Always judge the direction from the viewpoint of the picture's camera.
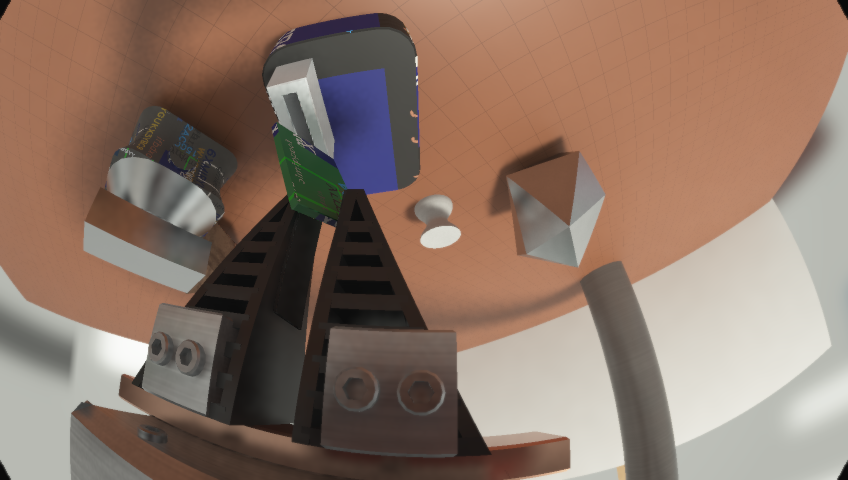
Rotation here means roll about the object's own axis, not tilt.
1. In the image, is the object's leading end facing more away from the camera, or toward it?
Away

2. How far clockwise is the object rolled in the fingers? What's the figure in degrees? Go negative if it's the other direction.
-29

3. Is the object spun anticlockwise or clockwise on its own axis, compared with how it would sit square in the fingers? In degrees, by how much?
Anticlockwise, 29°
